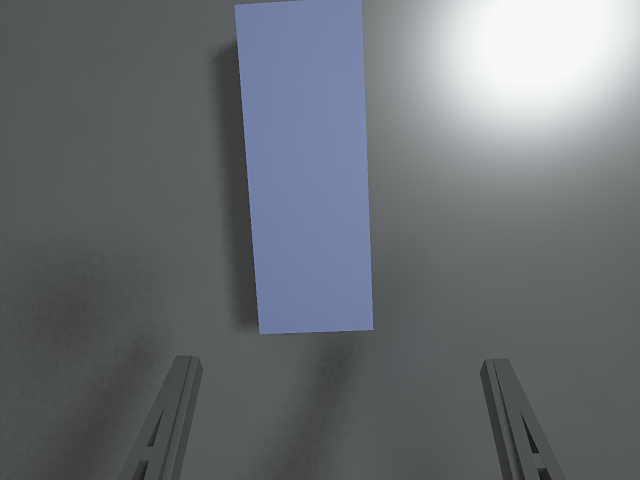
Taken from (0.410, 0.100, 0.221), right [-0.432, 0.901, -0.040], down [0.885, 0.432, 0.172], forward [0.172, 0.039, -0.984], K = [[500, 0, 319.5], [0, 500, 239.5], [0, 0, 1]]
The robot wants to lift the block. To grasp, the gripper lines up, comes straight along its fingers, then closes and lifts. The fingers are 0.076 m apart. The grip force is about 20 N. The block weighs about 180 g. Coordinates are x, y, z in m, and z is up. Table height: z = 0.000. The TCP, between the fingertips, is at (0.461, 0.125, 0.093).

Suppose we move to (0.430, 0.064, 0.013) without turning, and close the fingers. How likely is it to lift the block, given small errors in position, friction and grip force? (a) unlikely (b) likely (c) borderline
a

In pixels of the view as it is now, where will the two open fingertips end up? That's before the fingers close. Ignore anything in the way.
(149, 157) and (332, 156)

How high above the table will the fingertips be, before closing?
0.013 m

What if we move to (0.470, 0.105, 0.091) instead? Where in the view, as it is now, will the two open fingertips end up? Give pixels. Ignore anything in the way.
(126, 357) and (400, 359)

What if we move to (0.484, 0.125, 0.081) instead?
(182, 409) and (432, 413)

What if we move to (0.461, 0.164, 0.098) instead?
(328, 431) and (618, 435)

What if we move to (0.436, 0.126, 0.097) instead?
(237, 289) and (537, 290)

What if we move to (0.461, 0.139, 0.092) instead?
(249, 383) and (527, 386)

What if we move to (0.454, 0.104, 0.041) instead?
(195, 266) and (399, 267)
